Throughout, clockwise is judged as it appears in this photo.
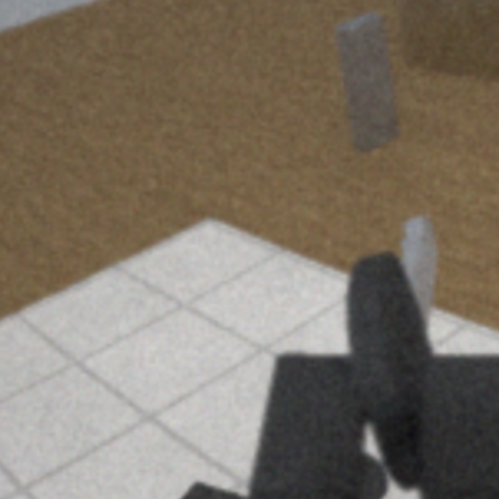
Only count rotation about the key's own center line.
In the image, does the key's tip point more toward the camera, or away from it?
Away

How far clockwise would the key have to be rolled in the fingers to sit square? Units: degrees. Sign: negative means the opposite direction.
+16
